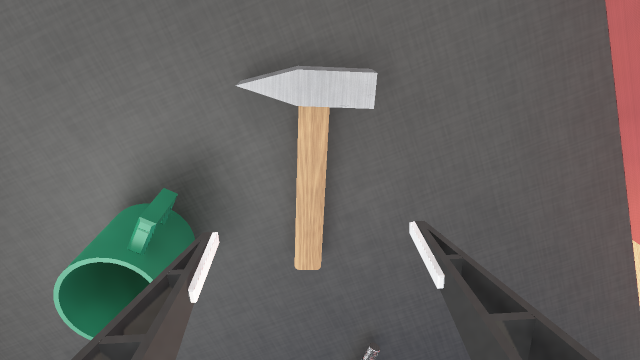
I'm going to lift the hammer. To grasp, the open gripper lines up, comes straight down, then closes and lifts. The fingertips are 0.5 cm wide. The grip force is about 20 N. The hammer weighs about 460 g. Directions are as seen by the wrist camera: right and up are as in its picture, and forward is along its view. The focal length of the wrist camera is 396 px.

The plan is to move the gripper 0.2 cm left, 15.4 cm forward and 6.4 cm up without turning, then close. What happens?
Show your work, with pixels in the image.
Open fingertips: (267, 125) and (361, 121)
Their height above the table: 1.6 cm
Way in: clear.
The fingers overlap it by 0.4 cm from their tips.
Width at the pads: 2.3 cm
Once gripped, the pads press on it about 5° from head-on.
Weight: about 460 g
Center of mass: (318, 96), 2.1 cm horizontally from the middle of where it's gripped
The pads can hold that.
Answer: It's held firmly, and lifts cleanly.

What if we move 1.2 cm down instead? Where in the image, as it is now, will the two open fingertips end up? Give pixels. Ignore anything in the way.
(218, 269) and (409, 258)

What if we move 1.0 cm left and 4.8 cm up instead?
(193, 110) and (384, 101)

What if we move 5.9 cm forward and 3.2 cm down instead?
(247, 281) and (384, 273)

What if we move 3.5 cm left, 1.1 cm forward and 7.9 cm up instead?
(139, 40) and (317, 32)

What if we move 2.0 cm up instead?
(218, 185) and (409, 175)

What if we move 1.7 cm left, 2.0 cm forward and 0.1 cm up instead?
(190, 227) and (358, 218)
